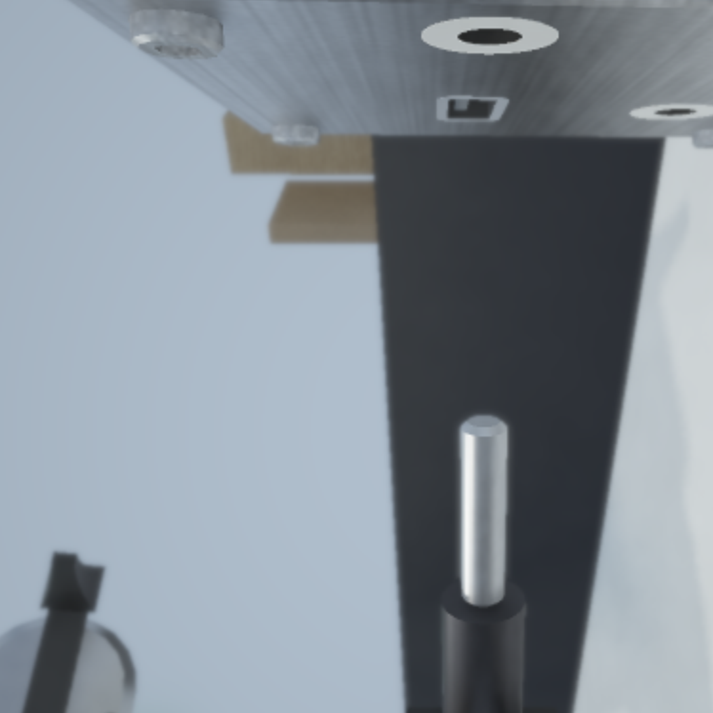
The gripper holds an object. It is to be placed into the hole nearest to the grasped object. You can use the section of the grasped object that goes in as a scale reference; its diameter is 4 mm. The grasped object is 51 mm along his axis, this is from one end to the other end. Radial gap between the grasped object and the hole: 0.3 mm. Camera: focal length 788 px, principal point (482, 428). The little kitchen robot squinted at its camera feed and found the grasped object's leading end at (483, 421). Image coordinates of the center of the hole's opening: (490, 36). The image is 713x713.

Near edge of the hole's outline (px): (490, 27)
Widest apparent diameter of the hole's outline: 65 px
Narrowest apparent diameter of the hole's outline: 17 px
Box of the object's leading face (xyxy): [467, 415, 500, 427]
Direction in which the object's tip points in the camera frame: [0.00, -0.93, -0.38]

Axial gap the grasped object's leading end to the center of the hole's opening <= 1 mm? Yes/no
No
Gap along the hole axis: 29.2 mm
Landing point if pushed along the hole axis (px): (484, 53)
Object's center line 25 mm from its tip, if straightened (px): (483, 684)

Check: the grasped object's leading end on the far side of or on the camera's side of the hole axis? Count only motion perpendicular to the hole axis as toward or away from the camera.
Far side

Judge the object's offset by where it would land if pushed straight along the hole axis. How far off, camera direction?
5.0 mm too far from the camera.

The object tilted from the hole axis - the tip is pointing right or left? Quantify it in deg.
0°

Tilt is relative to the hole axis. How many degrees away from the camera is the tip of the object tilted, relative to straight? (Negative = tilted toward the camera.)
-9°

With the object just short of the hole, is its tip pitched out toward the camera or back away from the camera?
Out toward the camera
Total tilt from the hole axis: 9°
